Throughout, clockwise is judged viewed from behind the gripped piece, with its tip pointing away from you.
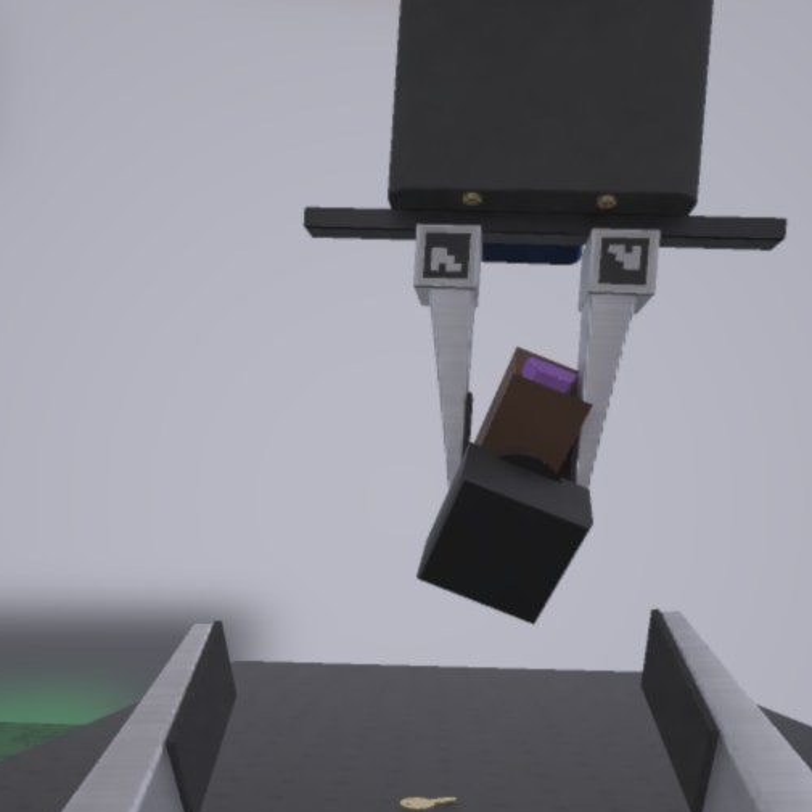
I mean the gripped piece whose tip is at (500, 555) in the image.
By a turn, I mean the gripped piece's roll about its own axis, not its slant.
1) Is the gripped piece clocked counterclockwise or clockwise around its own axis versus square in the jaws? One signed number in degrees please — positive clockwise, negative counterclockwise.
-18.9

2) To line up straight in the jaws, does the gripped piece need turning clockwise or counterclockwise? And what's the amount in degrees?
clockwise, 18.9°
